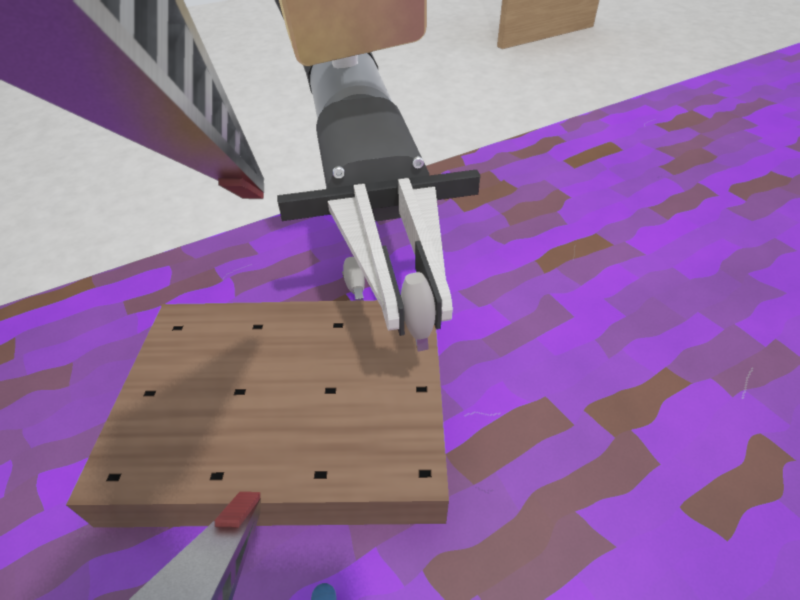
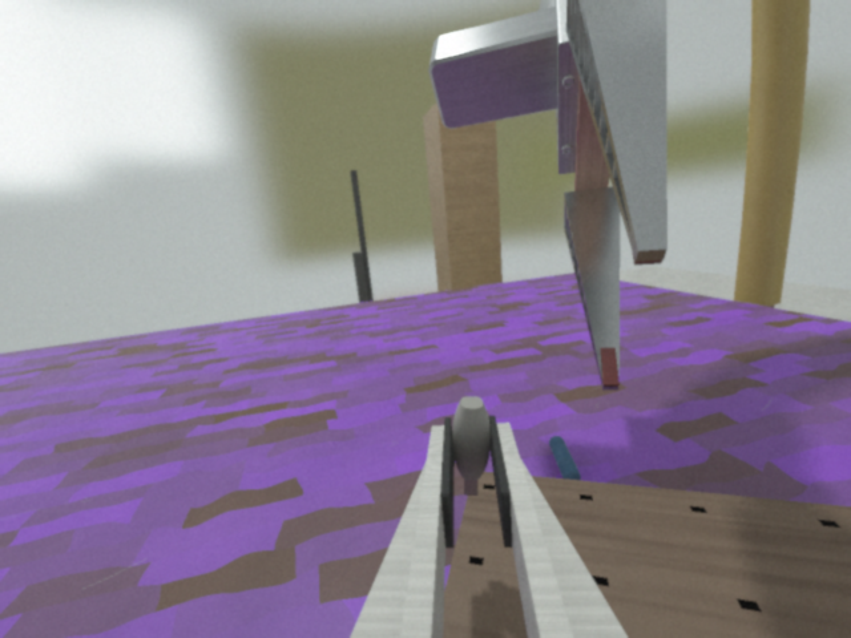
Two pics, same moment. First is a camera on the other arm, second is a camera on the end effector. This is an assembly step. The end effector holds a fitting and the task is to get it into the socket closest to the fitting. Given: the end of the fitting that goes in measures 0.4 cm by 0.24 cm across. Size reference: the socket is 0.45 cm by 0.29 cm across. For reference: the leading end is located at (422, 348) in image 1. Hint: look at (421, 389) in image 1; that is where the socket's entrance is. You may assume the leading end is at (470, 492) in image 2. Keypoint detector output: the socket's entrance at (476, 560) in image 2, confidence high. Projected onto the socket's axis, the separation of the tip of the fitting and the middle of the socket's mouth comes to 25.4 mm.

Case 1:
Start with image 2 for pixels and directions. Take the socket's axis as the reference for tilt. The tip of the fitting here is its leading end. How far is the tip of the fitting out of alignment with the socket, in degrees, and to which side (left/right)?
4 degrees, left

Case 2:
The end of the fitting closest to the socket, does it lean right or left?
It leans left.

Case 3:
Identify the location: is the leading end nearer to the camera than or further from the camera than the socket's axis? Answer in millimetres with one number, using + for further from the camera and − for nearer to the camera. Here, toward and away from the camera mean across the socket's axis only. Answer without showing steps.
0.0

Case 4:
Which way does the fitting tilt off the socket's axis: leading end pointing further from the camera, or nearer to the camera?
further

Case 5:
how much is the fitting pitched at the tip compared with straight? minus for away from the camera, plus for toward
-6°

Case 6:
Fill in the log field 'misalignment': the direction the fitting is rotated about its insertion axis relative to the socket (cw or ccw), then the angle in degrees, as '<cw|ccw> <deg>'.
ccw 11

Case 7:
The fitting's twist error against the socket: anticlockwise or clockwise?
The twist error is anticlockwise.
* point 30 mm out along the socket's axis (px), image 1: (422, 340)
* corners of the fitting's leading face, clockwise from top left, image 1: (416, 347), (427, 345), (428, 349), (417, 351)
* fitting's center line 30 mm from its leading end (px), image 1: (415, 282)
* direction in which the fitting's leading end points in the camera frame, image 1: [0.11, 0.76, 0.64]
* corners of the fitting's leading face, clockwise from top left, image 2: (464, 489), (477, 489), (477, 495), (464, 495)
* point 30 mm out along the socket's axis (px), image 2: (470, 479)
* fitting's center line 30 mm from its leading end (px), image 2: (471, 407)
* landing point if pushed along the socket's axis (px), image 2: (475, 560)
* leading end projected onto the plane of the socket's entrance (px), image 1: (421, 389)
